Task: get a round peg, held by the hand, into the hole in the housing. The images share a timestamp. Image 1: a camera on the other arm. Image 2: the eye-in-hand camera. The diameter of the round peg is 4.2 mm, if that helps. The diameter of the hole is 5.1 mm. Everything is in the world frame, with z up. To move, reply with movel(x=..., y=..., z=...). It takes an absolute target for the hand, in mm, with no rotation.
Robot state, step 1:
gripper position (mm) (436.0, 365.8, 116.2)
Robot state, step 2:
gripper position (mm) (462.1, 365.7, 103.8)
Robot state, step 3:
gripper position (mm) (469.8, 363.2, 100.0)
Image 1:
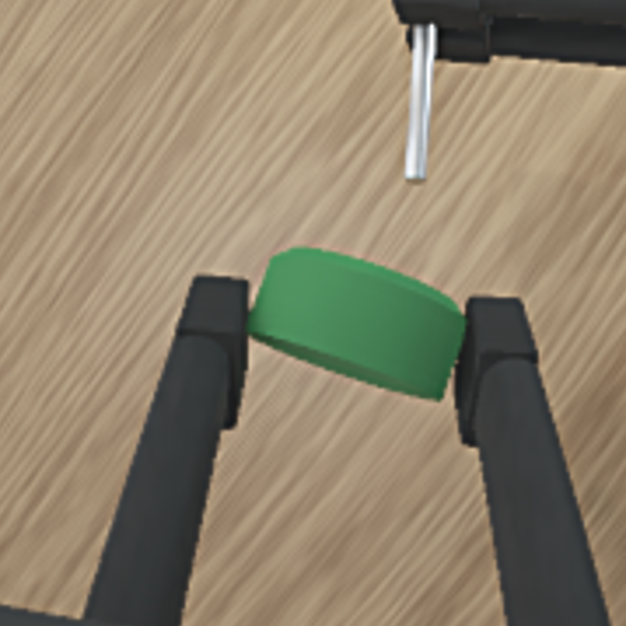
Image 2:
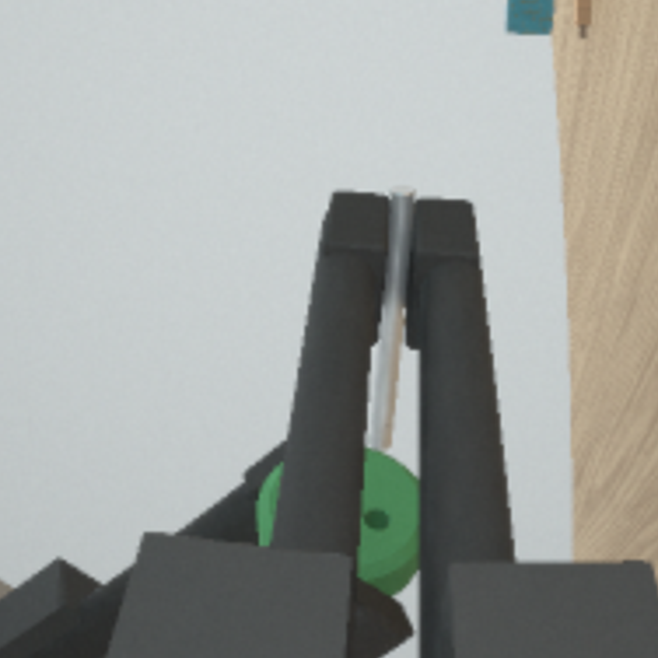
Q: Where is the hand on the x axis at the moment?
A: 469.8
